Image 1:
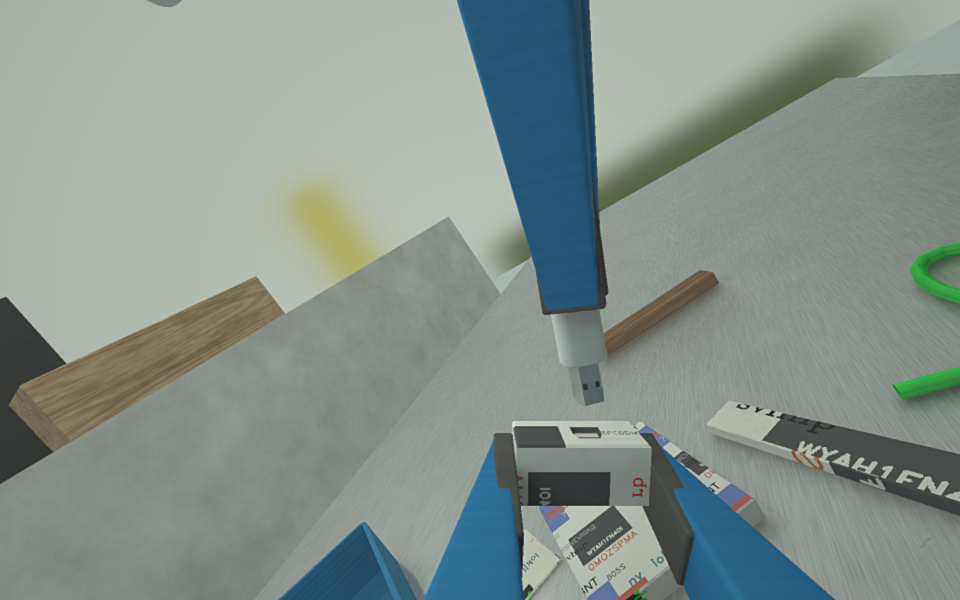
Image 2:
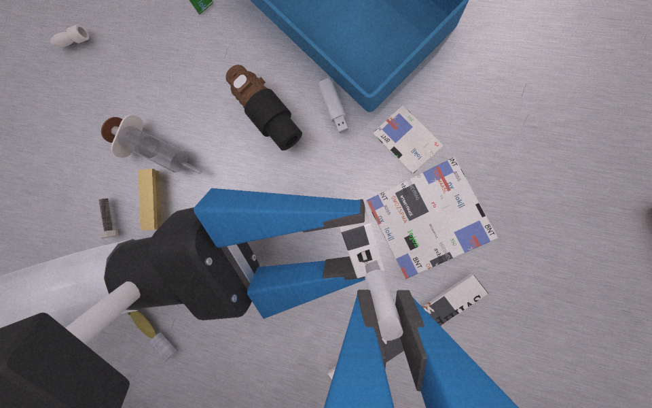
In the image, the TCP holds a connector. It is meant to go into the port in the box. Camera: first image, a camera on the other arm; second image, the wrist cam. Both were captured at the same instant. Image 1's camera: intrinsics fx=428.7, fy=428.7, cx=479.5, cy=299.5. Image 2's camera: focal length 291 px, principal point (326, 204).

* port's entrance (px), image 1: (586, 432)
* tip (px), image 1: (590, 399)
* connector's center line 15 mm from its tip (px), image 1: (581, 350)
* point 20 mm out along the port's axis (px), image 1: (588, 364)
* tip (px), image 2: (372, 267)
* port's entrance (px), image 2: (364, 256)
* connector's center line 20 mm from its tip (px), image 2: (379, 289)
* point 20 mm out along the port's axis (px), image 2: (372, 282)
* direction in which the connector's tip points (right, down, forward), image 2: [0.00, -0.32, 0.95]
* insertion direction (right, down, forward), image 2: [-0.09, -0.50, 0.86]
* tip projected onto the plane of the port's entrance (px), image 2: (369, 257)
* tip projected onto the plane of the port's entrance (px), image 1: (589, 429)
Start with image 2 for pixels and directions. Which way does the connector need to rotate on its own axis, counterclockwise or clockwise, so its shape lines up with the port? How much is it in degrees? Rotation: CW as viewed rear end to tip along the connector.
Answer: 4° clockwise
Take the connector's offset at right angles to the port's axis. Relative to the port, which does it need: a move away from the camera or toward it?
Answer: toward
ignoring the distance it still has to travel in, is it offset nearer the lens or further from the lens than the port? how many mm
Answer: further from the lens, 1.5 mm
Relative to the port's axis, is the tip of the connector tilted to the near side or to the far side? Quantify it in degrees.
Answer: 12° to the far side
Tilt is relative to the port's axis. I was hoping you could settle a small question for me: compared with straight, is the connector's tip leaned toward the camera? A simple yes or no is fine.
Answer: No
